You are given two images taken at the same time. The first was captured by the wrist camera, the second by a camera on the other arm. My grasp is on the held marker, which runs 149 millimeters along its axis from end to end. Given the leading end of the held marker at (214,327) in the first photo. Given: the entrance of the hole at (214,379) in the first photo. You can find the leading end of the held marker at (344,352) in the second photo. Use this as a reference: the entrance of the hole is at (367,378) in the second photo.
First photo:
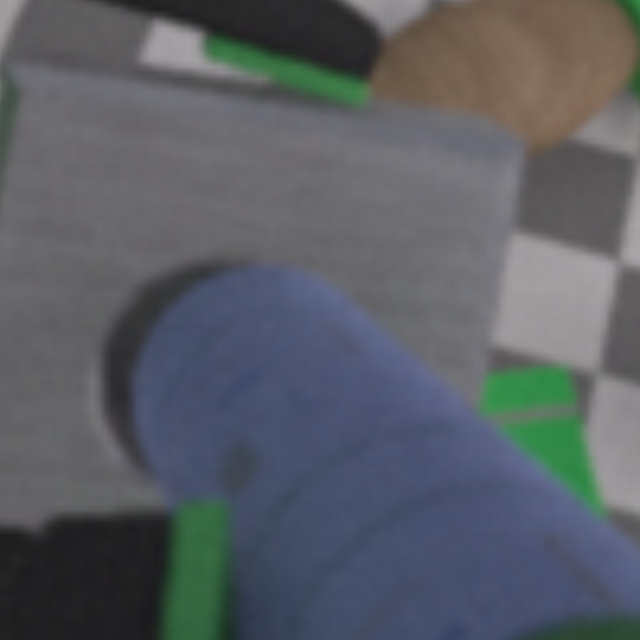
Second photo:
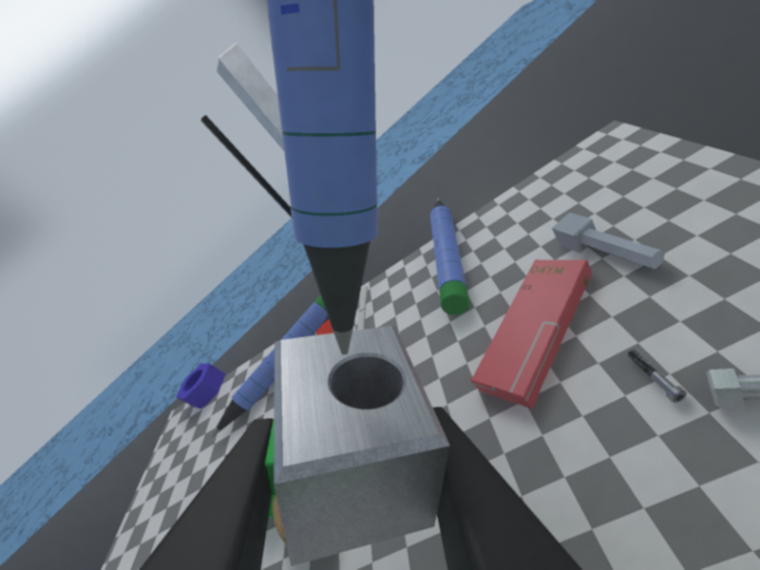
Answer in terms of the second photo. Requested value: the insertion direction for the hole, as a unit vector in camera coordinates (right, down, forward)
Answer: [-0.04, 0.86, 0.51]
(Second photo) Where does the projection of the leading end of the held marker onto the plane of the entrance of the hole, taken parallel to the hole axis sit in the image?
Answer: (345,385)
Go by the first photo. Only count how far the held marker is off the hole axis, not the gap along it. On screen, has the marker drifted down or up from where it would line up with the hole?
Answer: Up
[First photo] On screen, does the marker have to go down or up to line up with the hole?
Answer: Down
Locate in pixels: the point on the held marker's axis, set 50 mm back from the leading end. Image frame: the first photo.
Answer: (290,433)
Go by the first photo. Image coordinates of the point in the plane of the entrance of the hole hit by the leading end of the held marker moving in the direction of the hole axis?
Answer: (213,308)
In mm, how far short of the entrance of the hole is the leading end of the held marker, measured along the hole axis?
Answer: 12 mm
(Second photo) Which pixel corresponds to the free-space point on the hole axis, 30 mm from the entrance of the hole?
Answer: (368,287)
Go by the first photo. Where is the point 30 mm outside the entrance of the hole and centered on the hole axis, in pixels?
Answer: (217,443)
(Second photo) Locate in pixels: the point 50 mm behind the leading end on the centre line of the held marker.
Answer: (330,147)
